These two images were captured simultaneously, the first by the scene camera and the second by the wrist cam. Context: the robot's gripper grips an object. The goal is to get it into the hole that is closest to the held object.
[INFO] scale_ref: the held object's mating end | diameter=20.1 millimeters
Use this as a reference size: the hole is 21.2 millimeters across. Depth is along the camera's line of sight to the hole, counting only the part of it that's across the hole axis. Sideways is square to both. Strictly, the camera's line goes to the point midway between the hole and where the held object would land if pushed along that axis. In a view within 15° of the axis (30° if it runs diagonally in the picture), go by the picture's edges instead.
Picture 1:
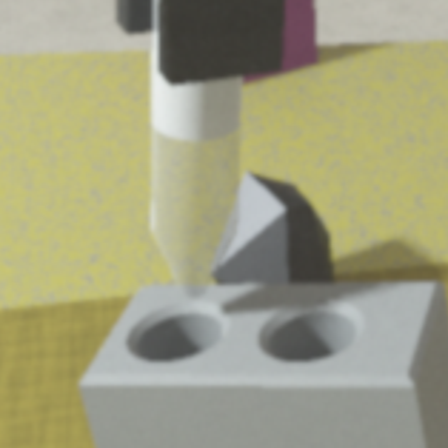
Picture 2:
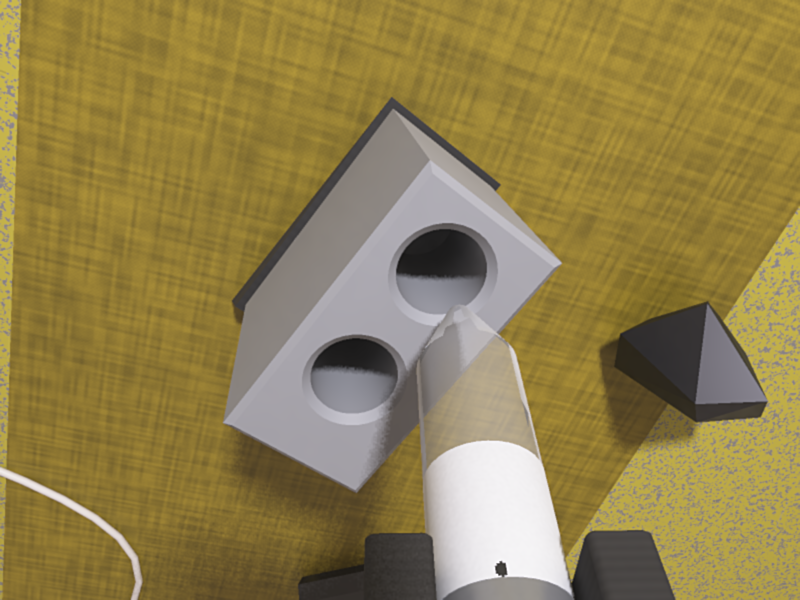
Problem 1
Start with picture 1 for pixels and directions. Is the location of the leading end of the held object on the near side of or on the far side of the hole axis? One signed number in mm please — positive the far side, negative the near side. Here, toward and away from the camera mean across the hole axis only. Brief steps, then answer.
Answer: Picture 1: tip at (193, 293), hole at (177, 331)
Picture 2: tip at (458, 313), hole at (443, 276)
Let g be the gap along the axis, d the offset away from picture 1's camera, and s the offset to the right in picture 1
s ≈ 5.6 mm
In picture 1 it looks 7.7 mm out along the axis: 0.85 g + 0.52 d = 7.7
In picture 2 it looks -0.5 mm across the axis (right is positive): 0.8 d - 0.6 s = -0.5
Solving: g = 6.9 mm, d = 3.6 mm
So: 3.6
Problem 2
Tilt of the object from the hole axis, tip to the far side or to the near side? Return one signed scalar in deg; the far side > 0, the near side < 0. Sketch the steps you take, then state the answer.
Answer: If it were straight, the object would be seen about 60° from end-on
It's seen about 57° from end-on
Its rear end leans 60 - 57 = 3° to the near side, so its tip points to the far side
So: 3
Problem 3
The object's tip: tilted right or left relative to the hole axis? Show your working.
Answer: Tip at (193, 293)
50 mm back along its center line: (197, 104)
If it were straight, that would be at (149, 106)
The difference has a component of 47.0 px right
At about 4.43 px/mm, that's 47.0 / 4.43 = 10.6 mm
Its rear end leans asin(10.6 / 50) = 12° that way, so its tip points left
So: Left
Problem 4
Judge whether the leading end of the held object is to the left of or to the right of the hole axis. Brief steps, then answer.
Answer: Tip at (193, 293), hole at (177, 331)
Gap along the axis ≈ 6.9 mm
Pushed straight in, it lands at (198, 317)
Its miss has a component of 23.5 px right
Scale that way ≈ 4.21 px/mm
Offset = 23.5 / 4.21 = 5.6 mm
So: Right
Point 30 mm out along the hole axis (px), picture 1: (151, 221)
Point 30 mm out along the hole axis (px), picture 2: (473, 338)
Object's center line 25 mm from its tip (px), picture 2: (470, 393)
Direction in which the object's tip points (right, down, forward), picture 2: [-0.02, -0.59, 0.81]
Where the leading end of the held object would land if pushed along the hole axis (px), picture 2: (452, 300)
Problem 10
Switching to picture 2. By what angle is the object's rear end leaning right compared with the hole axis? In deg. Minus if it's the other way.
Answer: -10
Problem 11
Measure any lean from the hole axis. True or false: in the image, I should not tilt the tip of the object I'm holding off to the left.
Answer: False
